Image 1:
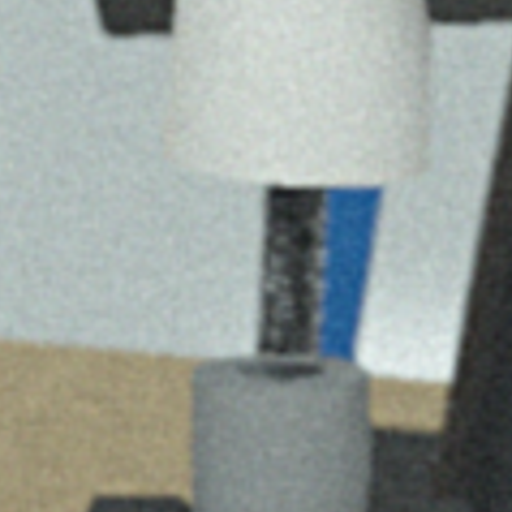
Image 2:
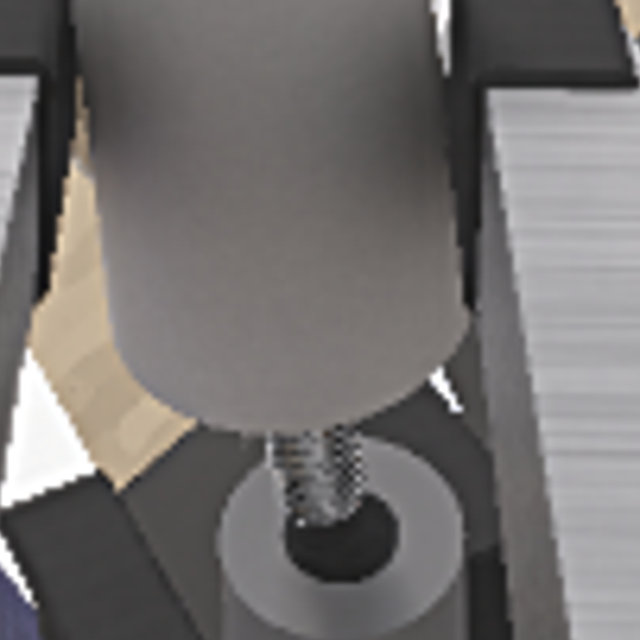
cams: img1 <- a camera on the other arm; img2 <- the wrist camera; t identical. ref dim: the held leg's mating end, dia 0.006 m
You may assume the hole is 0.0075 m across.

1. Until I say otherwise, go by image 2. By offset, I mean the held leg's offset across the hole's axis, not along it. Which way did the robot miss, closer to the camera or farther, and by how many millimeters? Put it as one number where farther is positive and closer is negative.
+1.8 mm
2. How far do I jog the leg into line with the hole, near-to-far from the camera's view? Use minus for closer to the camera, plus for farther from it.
-1.8 mm
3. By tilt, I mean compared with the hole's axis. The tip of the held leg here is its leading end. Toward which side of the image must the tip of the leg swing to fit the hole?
Left
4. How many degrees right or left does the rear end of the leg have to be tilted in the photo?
4° right.
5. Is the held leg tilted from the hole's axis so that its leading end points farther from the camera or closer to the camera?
closer
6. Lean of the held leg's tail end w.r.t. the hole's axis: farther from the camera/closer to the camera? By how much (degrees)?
farther, 3 degrees
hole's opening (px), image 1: (281, 371)
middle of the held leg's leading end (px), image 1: (286, 354)
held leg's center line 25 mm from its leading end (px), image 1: (302, 67)
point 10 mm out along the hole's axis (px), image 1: (282, 257)
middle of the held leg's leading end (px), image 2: (320, 491)
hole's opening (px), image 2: (341, 534)
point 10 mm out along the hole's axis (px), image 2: (337, 426)
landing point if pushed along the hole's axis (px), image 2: (321, 511)
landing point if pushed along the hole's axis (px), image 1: (285, 376)
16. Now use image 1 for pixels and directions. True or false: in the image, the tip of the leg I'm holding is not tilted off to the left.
False
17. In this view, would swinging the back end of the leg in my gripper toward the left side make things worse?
No
